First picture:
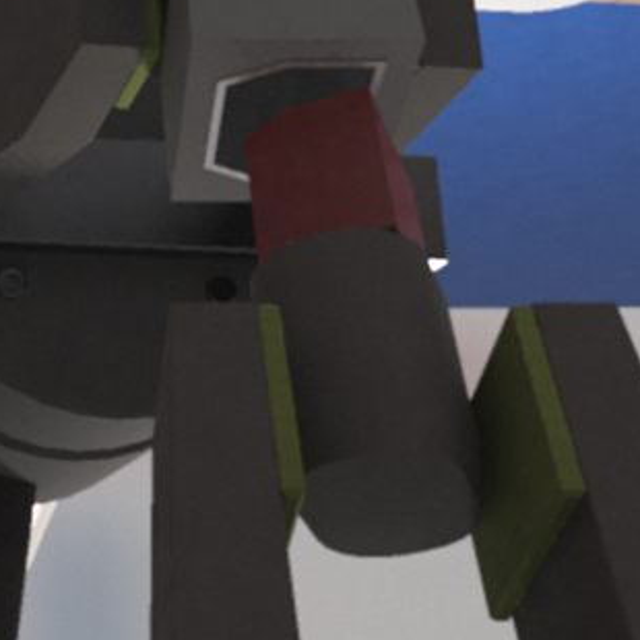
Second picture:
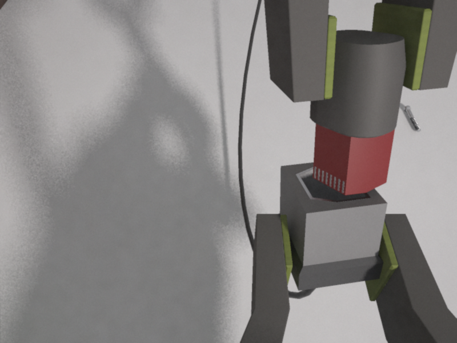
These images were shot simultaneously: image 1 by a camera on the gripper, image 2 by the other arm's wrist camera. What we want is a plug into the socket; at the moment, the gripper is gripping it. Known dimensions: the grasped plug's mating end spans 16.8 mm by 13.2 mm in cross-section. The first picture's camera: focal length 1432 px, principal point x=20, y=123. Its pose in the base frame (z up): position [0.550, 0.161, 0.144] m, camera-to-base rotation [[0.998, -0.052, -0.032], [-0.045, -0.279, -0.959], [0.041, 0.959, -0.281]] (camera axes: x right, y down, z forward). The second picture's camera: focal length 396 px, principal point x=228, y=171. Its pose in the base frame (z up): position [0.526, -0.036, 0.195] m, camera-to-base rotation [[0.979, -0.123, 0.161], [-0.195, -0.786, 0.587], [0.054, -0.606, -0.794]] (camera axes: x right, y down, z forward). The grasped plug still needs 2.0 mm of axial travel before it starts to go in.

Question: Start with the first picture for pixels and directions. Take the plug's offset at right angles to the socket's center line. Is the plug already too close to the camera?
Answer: No
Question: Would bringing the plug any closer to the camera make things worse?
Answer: No
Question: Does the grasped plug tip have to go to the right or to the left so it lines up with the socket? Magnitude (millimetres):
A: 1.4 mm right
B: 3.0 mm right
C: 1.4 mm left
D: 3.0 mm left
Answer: D
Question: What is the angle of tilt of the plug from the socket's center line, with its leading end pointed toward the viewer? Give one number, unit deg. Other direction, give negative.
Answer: -1
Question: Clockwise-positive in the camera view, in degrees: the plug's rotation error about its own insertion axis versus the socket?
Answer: -25°
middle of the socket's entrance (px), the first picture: x=289, y=126
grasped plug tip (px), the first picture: x=325, y=153
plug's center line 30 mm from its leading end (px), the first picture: x=372, y=421
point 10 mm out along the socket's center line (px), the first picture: x=301, y=206
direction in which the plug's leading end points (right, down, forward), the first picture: [0.00, -0.76, 0.65]
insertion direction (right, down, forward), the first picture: [0.00, -0.77, 0.64]
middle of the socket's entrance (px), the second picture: x=329, y=182
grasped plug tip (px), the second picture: x=345, y=179
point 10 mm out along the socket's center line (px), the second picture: x=332, y=151
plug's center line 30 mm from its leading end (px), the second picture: x=356, y=71
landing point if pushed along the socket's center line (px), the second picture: x=344, y=185
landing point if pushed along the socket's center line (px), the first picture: x=322, y=138
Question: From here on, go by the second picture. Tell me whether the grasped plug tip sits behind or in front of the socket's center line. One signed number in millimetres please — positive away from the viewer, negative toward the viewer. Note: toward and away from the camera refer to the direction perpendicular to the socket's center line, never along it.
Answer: -0.3
